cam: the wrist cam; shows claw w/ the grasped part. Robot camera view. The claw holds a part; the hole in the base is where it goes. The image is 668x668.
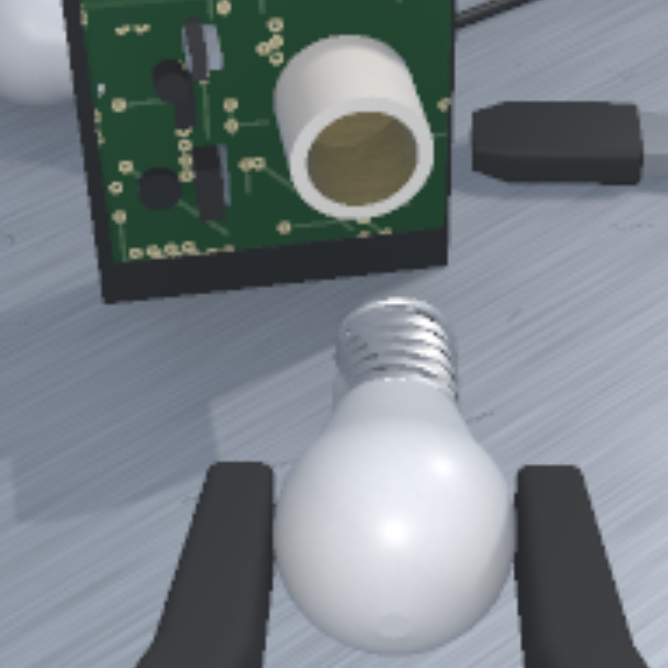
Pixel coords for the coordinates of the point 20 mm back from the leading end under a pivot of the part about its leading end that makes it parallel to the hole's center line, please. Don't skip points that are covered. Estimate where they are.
(432, 464)

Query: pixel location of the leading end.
(396, 341)

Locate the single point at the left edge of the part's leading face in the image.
(338, 351)

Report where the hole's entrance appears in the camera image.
(362, 159)

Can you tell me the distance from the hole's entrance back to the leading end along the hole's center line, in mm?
42 mm

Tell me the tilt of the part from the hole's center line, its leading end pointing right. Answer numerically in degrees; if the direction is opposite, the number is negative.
10.8

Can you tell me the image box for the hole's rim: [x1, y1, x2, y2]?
[306, 111, 418, 206]

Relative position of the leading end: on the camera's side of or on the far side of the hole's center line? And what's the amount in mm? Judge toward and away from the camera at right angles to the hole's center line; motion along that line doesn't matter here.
Camera's side, 5 mm

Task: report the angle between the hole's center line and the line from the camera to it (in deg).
36.2 degrees

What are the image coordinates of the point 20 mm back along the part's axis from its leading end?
(395, 466)

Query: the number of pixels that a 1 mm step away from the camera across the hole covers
6.3

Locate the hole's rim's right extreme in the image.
(417, 143)

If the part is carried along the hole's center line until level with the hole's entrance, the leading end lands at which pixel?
(335, 133)

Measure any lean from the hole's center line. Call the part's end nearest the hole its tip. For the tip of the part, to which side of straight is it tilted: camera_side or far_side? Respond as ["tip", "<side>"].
["tip", "far_side"]

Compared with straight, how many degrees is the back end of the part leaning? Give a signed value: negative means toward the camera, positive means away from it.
-2.6°

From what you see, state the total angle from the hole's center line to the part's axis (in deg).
11.1 degrees
